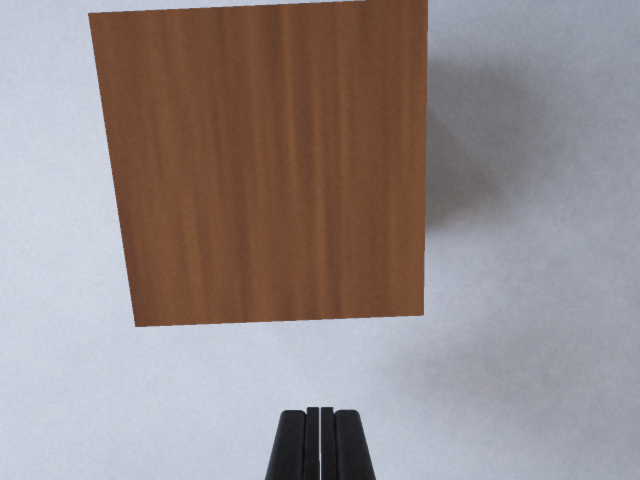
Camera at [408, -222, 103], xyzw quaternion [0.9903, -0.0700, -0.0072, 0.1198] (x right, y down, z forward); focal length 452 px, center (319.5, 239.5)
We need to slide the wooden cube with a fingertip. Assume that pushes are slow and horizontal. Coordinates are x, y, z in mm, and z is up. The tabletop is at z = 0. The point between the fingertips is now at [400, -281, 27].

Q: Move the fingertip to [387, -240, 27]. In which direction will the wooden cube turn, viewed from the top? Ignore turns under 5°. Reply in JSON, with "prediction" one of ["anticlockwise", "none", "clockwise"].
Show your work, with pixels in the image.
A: The push goes from [320, 446] to [210, 252].
In the image, it goes mostly up.
The center of mass is at [281, 164]. Projected to the push's height, it's at [278, 167].
The push's line passes left of the center of mass.
Pushing up, left of the center of mass, turns it clockwise.
Answer: {"prediction": "clockwise"}

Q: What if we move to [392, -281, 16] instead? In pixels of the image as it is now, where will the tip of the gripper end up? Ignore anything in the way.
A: [285, 417]

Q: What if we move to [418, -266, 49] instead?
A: [433, 441]
